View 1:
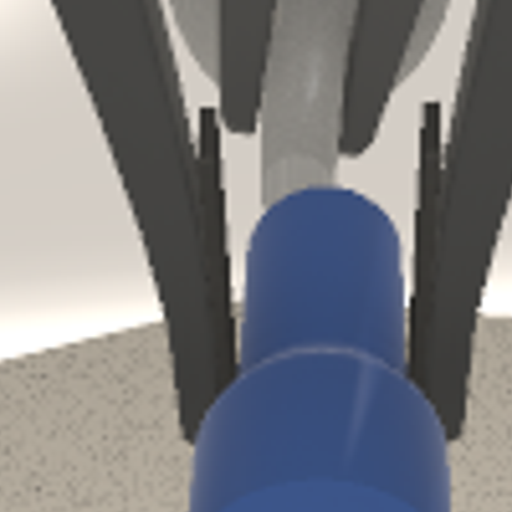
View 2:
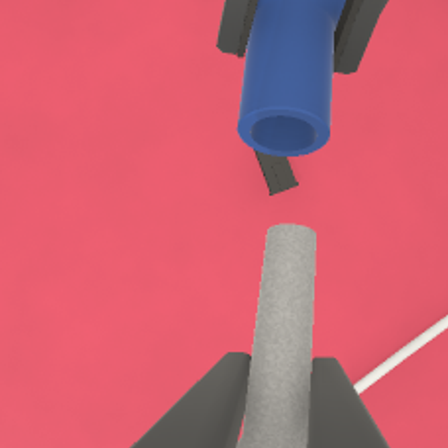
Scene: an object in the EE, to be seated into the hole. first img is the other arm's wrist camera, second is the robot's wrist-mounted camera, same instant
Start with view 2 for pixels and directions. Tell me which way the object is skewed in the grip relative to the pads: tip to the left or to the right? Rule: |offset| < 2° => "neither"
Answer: neither
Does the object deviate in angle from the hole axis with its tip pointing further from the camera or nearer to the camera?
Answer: nearer
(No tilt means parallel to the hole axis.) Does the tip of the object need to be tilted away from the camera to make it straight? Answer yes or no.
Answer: yes
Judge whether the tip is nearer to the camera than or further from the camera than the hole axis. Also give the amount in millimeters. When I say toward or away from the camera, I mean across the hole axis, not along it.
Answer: 4 mm further
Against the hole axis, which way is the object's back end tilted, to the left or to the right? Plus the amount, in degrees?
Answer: 0.9° left
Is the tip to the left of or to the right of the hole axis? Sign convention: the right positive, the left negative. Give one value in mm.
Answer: +3
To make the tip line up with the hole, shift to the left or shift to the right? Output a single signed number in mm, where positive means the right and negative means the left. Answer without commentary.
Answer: -3
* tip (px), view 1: (297, 192)
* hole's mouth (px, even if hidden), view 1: (324, 260)
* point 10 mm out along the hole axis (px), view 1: (325, 211)
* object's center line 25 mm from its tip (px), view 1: (302, 96)
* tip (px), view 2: (291, 233)
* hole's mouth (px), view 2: (283, 134)
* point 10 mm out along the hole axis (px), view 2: (279, 178)
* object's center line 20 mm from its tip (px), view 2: (283, 337)
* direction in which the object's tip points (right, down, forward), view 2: [0.08, -0.97, 0.23]
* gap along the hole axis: 19 mm
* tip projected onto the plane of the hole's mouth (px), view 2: (297, 145)
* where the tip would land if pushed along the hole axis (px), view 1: (294, 286)
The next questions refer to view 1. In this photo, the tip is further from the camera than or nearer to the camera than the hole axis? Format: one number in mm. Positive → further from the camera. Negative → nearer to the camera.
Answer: +3
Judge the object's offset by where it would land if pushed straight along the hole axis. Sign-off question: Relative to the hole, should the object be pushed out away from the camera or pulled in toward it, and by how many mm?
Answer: In toward the camera, 3 mm
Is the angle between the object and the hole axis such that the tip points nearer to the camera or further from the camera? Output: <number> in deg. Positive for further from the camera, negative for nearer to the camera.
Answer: -3.0
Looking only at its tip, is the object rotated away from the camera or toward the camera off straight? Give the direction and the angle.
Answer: Toward the camera, 3.0°
